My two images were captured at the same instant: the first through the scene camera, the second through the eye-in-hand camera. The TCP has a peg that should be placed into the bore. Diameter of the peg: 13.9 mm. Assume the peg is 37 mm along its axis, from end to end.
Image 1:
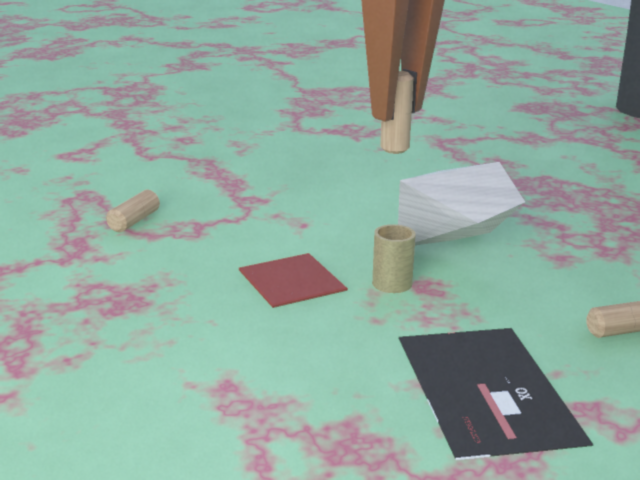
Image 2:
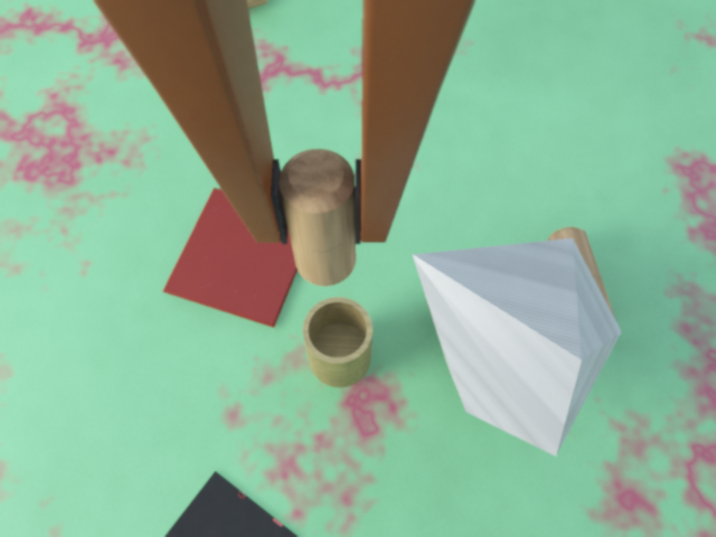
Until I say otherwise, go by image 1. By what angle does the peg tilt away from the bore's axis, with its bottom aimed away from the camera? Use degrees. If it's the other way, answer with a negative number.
0

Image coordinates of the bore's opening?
[394, 232]

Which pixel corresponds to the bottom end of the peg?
[394, 150]

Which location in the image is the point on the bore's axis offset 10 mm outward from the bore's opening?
[395, 214]

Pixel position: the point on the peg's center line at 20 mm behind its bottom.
[396, 109]

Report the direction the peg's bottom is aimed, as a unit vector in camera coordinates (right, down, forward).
[0.00, 0.91, 0.42]

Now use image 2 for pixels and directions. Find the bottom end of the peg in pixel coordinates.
[326, 262]

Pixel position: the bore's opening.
[337, 329]

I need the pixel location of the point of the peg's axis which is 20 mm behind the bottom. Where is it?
[321, 219]

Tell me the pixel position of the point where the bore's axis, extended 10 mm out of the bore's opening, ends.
[336, 317]

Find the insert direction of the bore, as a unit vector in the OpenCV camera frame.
[0.00, 0.41, 0.91]

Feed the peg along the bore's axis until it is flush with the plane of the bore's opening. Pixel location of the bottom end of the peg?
[333, 324]

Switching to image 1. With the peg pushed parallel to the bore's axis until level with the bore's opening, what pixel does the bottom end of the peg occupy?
[390, 232]
